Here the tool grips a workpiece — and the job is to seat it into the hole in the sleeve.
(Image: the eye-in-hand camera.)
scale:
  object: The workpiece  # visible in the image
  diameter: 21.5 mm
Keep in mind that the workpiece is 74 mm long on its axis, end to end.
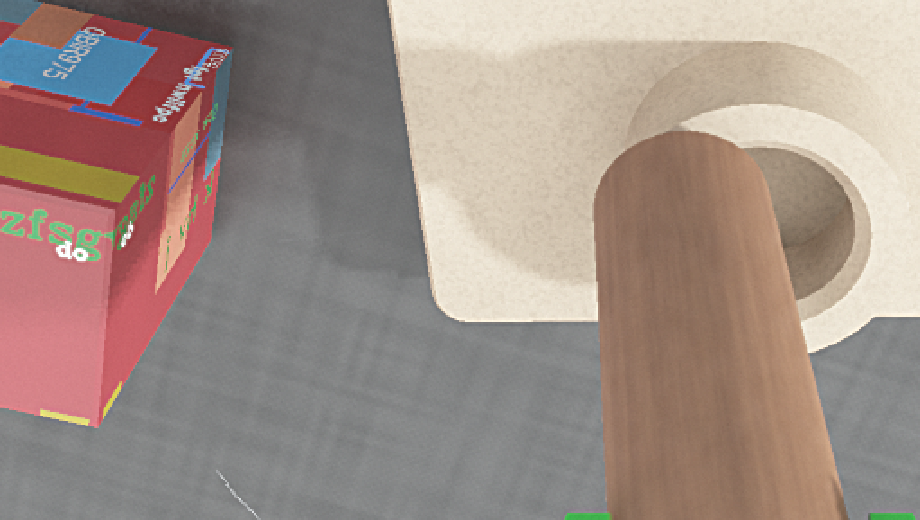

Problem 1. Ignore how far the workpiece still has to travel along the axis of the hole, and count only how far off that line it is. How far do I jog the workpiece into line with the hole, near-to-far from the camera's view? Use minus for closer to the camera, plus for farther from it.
+7.1 mm

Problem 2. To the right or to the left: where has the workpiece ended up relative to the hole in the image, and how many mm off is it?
To the left, 10.0 mm

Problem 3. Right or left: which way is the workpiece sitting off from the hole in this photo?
left

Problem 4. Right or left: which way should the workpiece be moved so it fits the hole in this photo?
right

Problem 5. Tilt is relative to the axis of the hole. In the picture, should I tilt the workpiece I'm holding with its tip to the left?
No

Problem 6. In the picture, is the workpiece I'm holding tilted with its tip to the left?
Yes

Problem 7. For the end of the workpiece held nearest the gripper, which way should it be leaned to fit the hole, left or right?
left
